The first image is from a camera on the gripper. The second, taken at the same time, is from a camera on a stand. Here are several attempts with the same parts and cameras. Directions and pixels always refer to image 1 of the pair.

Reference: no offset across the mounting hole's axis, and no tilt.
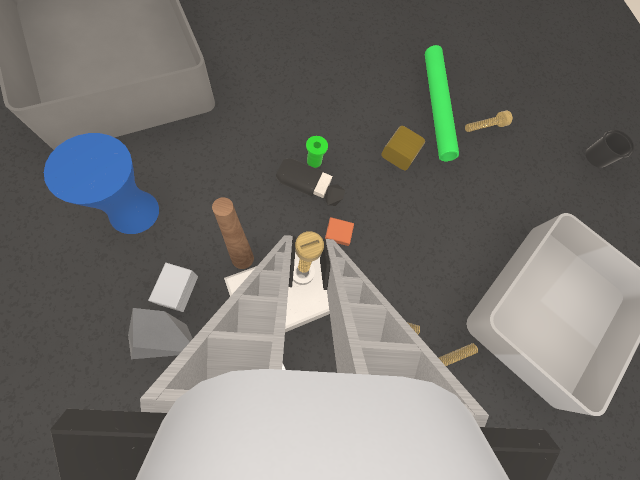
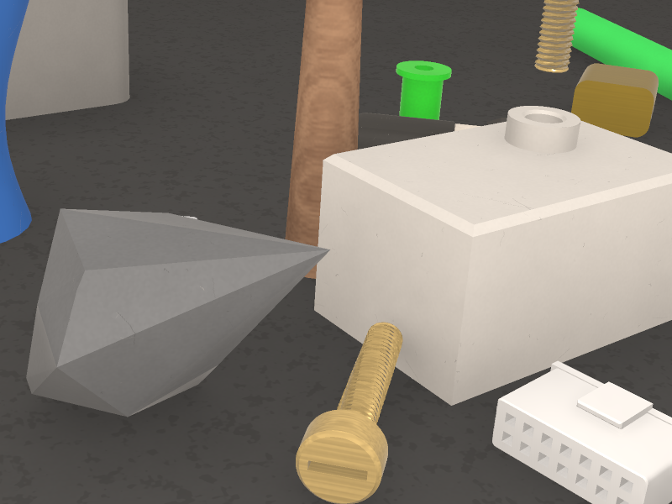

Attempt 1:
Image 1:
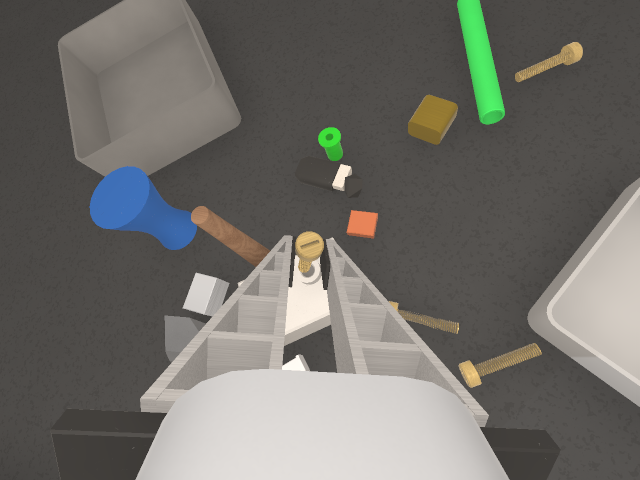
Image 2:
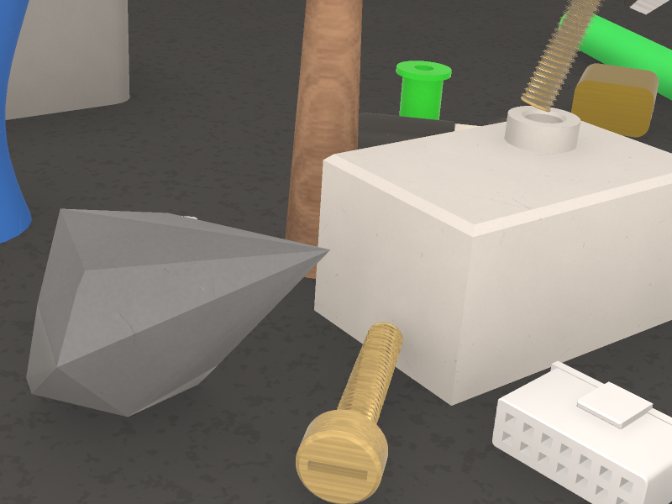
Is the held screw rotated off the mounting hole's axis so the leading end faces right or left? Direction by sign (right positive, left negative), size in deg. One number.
-20
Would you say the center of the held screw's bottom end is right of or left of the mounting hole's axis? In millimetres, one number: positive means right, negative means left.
-1.9
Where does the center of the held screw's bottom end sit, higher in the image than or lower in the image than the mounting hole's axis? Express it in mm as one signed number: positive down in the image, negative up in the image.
-1.7
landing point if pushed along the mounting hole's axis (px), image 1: (304, 267)

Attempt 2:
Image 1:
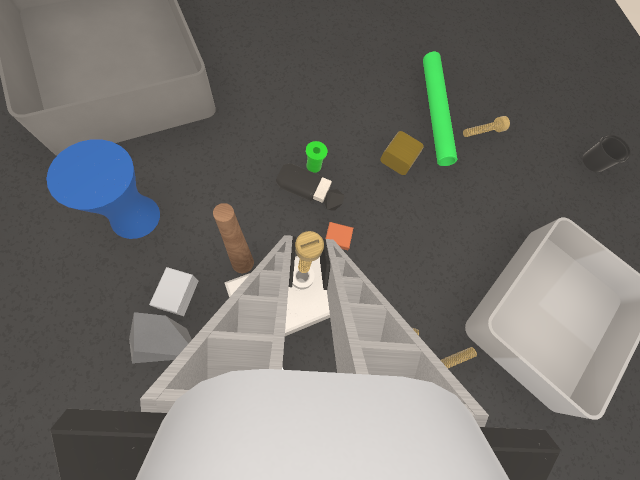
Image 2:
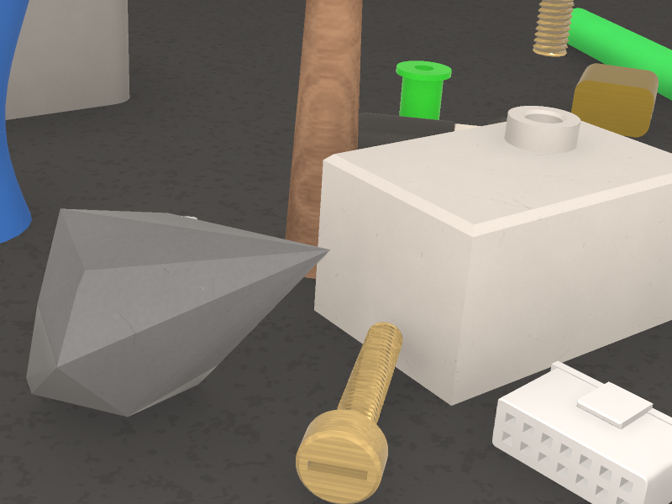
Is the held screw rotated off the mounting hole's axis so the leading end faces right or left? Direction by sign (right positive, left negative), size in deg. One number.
0
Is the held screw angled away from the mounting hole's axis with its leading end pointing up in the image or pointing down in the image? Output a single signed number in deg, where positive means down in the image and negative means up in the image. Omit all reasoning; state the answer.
0
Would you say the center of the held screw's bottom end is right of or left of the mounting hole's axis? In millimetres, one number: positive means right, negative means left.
0.0
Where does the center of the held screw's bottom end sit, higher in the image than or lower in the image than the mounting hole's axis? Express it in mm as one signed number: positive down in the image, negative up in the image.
-2.0
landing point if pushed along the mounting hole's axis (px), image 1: (302, 272)

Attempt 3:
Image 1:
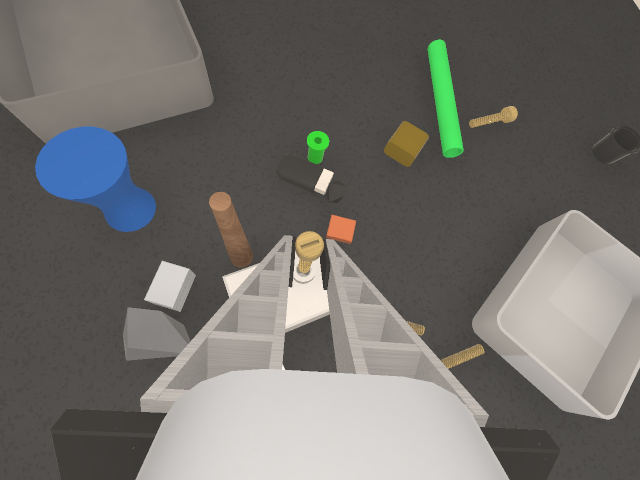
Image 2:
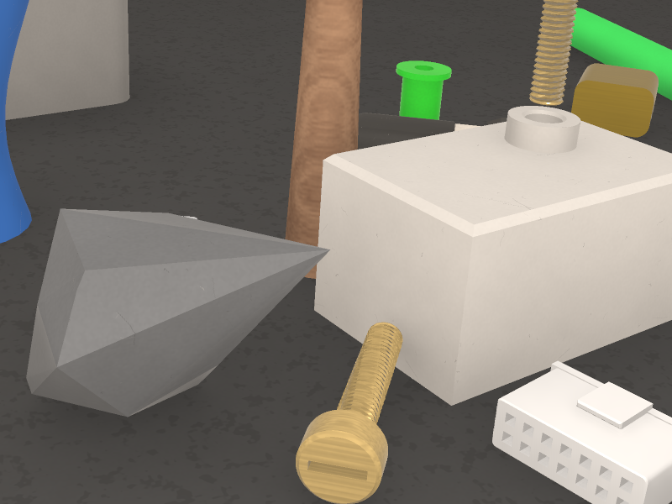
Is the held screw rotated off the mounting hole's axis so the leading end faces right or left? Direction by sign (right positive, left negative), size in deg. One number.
0
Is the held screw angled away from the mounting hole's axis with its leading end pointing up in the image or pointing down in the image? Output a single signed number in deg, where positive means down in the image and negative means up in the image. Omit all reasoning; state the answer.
0
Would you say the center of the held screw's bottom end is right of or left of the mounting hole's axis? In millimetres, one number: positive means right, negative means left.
+0.1
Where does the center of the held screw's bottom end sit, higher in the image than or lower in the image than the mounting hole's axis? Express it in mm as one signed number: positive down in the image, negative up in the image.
-0.4
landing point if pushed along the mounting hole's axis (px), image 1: (303, 268)
